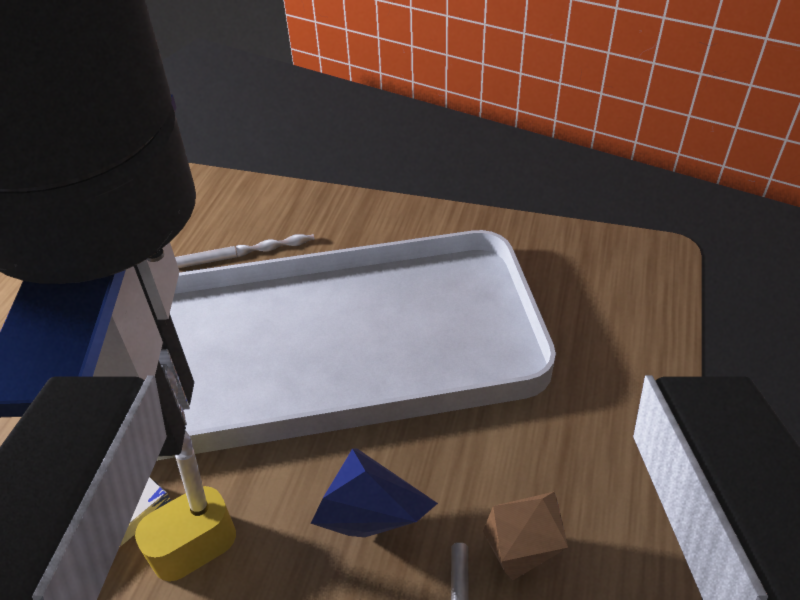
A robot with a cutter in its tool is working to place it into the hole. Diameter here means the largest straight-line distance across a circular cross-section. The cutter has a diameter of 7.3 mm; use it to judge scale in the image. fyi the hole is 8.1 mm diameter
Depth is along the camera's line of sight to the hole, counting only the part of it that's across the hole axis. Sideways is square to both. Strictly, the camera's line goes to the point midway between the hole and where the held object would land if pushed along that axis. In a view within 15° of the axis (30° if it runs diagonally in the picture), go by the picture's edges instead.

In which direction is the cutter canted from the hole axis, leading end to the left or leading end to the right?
left
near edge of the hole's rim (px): (202, 514)
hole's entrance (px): (199, 507)
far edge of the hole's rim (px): (196, 500)
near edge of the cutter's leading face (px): (200, 510)
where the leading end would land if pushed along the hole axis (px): (199, 506)
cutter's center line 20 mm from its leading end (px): (191, 479)
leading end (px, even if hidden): (198, 504)
